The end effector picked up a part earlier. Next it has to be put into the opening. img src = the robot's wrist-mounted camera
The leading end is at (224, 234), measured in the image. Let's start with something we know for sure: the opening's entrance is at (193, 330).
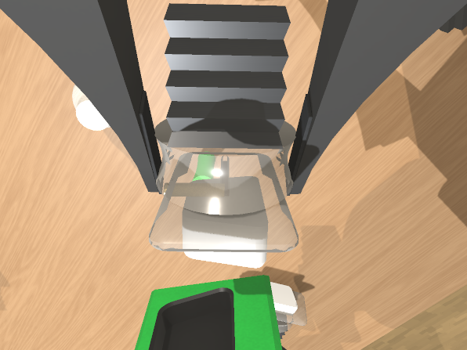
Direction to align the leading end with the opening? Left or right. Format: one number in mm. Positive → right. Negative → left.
-12.8
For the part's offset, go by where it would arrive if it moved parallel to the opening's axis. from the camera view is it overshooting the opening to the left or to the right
to the right
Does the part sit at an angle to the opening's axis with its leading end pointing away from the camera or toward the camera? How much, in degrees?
away, 2°
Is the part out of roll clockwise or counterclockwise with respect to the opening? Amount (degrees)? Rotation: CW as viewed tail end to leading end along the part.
0°
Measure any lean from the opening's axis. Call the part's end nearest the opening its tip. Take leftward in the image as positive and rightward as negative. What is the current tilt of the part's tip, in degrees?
9°
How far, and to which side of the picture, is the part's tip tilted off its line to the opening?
9° to the left
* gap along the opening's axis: 26.5 mm
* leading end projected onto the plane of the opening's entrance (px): (238, 319)
